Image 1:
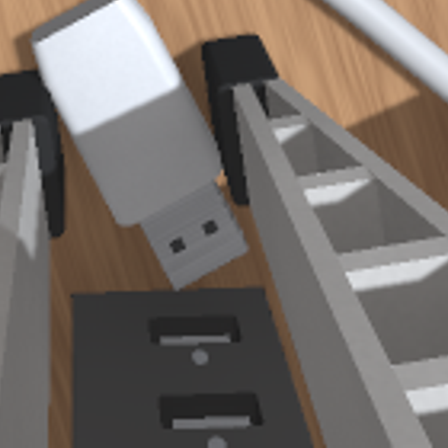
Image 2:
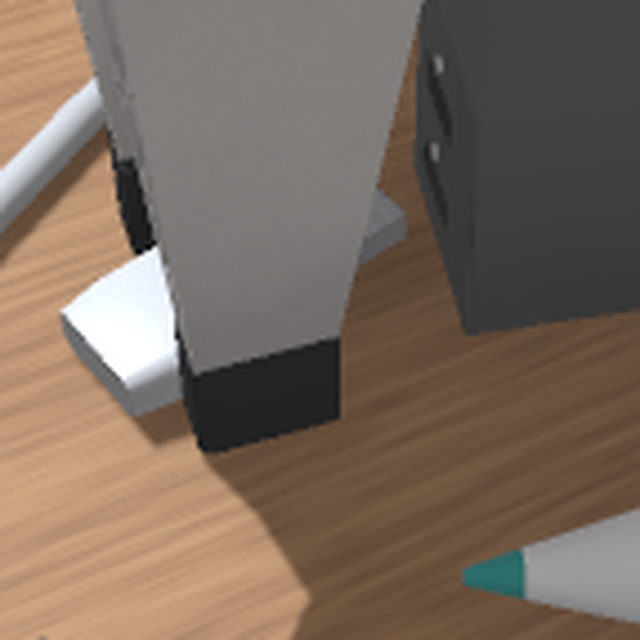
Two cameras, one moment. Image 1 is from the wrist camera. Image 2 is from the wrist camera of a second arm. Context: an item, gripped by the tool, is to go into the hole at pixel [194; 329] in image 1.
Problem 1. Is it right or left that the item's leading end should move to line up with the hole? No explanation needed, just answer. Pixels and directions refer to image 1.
left
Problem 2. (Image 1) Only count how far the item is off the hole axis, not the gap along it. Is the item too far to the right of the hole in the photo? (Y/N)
Y
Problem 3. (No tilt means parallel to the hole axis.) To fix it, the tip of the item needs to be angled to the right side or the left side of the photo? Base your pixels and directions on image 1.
It needs to be angled to the left side.
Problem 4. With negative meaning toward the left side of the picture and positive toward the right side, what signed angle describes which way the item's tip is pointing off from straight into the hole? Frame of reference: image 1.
+27°
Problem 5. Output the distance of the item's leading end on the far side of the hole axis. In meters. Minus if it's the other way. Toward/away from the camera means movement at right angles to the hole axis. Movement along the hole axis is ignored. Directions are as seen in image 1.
0.0046
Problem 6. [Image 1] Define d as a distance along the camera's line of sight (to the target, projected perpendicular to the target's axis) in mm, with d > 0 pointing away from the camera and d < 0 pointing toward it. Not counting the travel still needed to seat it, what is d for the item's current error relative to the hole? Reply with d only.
4.6
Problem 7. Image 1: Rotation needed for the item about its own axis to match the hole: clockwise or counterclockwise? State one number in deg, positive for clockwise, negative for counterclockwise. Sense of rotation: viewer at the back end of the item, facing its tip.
0
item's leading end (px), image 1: (210, 262)
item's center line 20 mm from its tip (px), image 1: (145, 140)
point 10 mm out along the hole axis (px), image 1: (193, 259)
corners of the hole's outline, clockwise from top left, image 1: (147, 317), (235, 314), (242, 341), (151, 344)
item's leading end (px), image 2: (376, 197)
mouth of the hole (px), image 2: (435, 183)
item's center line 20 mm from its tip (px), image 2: (245, 275)
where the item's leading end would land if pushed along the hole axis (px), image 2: (428, 190)
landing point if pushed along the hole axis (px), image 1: (210, 307)
